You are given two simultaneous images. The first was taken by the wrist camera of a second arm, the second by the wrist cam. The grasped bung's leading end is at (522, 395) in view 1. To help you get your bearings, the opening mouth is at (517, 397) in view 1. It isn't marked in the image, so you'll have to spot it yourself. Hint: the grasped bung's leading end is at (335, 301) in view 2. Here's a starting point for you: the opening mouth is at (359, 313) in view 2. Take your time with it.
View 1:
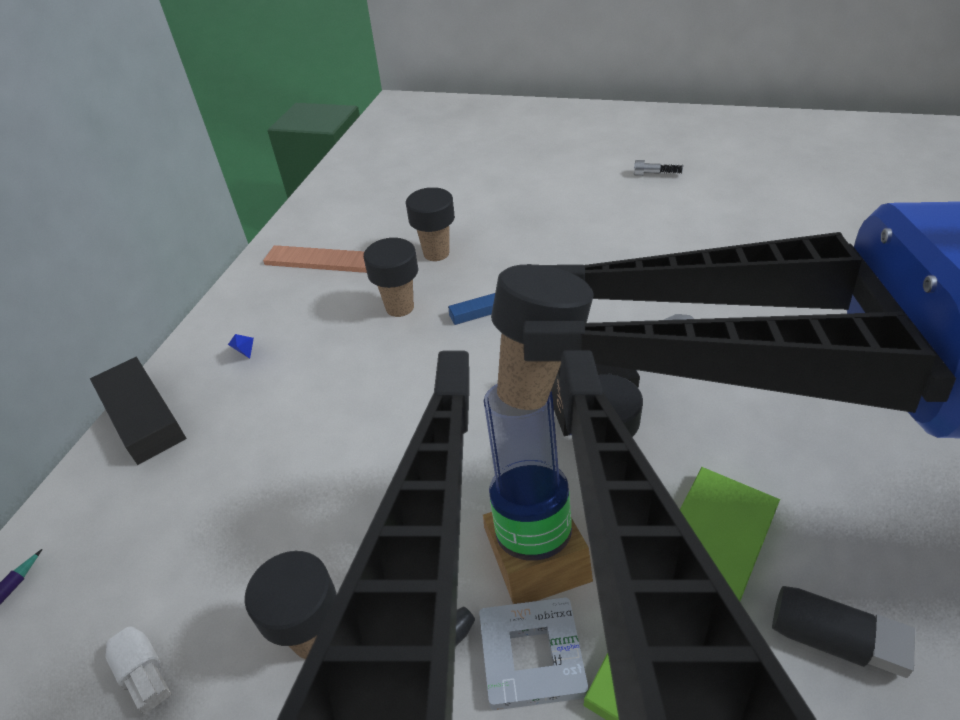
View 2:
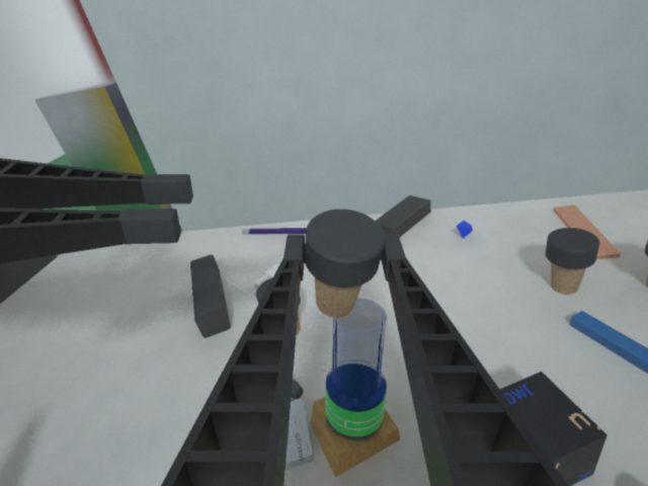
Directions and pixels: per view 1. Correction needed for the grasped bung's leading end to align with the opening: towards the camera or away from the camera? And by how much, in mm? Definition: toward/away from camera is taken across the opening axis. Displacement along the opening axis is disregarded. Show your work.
View 1: leading end at (522, 395), opening at (517, 397)
View 2: leading end at (335, 301), opening at (359, 313)
Let g be the gap along the axis, d the offset away from view 1's camera, and s the offset to the right in view 1
s ≈ 1.7 mm
In view 1 it looks 0.5 mm out along the axis: 0.8 g + 0.59 d = 0.5
In view 2 it looks -12.1 mm across the axis (right is positive): 0.97 d + 0.25 s = -12.1
Solving: g = 10.1 mm, d = -12.9 mm
Answer: 12.9 mm away
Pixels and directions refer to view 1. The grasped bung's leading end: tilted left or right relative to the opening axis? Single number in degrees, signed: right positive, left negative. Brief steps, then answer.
Leading end at (522, 395)
30 mm back along its center line: (537, 324)
If it were straight, that would be at (514, 325)
The difference has a component of 23.4 px right
At about 2.88 px/mm, that's 23.4 / 2.88 = 8.1 mm
Its rear end leans asin(8.1 / 30) = 16° that way, so its leading end points left
Answer: -16
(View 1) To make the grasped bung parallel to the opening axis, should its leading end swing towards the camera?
no
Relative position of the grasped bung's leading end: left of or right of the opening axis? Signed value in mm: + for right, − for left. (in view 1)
+1.7
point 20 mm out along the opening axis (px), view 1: (512, 354)
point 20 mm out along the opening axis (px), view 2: (360, 280)
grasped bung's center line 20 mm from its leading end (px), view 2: (339, 274)
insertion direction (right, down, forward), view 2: [0.01, 0.89, 0.46]
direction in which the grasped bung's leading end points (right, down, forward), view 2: [-0.07, 0.73, 0.68]
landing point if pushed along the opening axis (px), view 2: (334, 318)
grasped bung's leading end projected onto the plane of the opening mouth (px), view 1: (524, 416)
